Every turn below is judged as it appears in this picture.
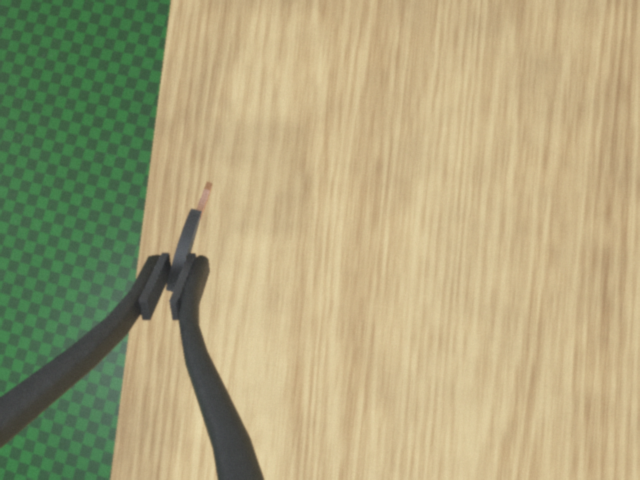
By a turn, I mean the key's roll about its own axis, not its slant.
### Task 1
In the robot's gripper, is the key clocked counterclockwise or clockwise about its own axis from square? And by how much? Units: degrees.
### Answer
clockwise, 19°

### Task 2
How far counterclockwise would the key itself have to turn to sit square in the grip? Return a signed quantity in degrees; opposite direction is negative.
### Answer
19
